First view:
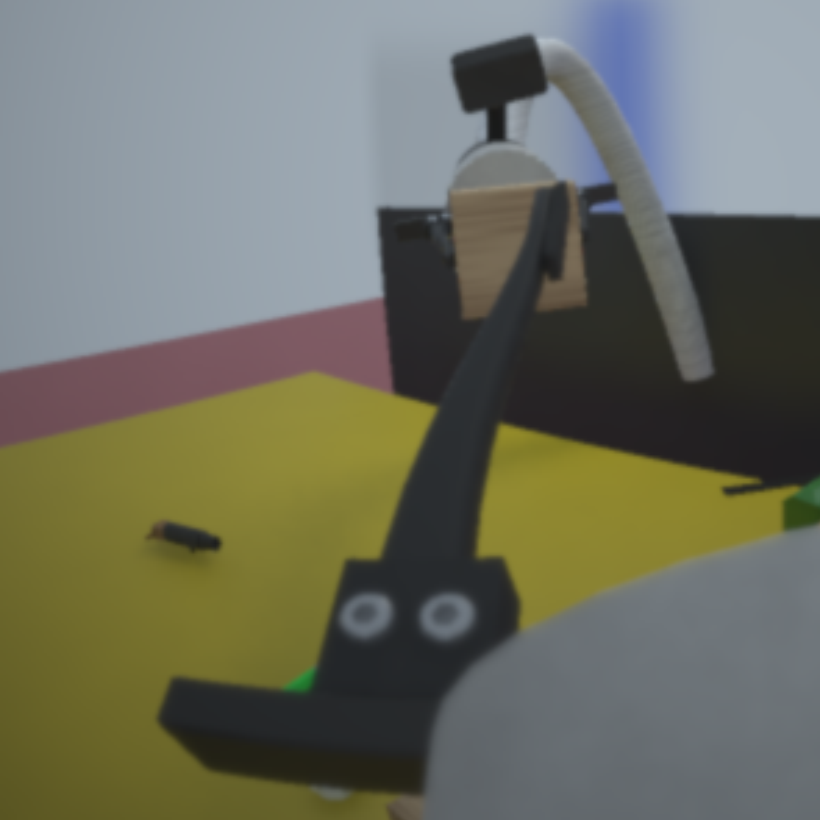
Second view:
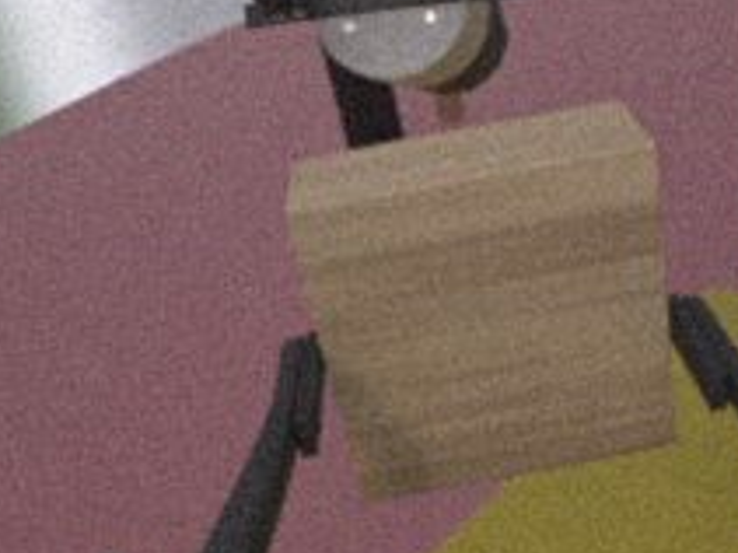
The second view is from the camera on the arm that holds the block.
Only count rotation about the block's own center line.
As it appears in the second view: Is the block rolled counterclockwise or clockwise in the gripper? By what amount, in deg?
counterclockwise, 5°

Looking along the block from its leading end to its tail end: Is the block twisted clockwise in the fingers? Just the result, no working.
yes
